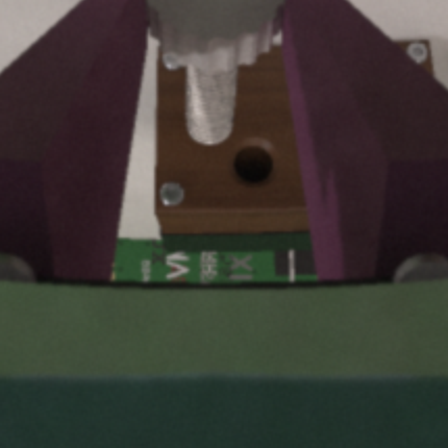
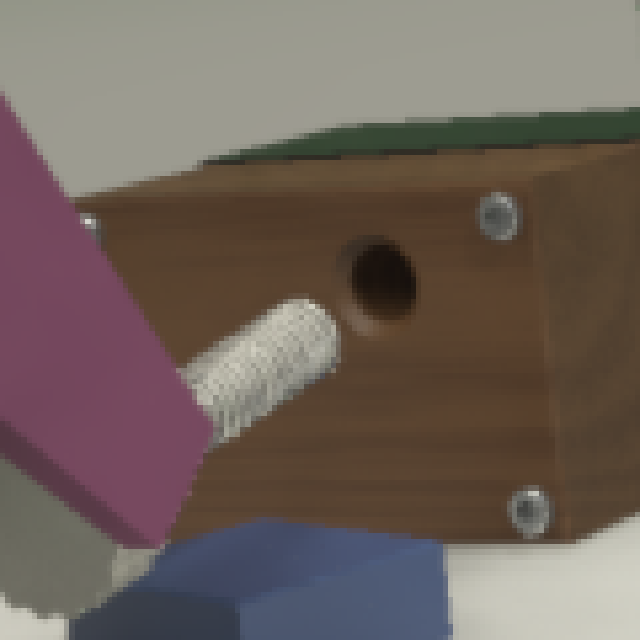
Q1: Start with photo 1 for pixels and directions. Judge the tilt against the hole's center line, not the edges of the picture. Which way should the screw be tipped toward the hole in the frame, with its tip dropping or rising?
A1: rising

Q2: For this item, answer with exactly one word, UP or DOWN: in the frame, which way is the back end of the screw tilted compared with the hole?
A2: UP

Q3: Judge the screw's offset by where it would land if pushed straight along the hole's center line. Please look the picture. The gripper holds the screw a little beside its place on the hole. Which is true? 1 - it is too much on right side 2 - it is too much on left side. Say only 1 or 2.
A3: 2

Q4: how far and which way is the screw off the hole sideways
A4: 13 mm left

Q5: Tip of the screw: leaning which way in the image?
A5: Left

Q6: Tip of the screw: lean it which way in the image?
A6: Right

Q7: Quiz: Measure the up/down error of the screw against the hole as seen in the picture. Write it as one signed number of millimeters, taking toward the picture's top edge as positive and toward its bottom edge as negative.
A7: +1 mm

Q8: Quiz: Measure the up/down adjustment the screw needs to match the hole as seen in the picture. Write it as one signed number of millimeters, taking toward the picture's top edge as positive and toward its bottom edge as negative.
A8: -1 mm
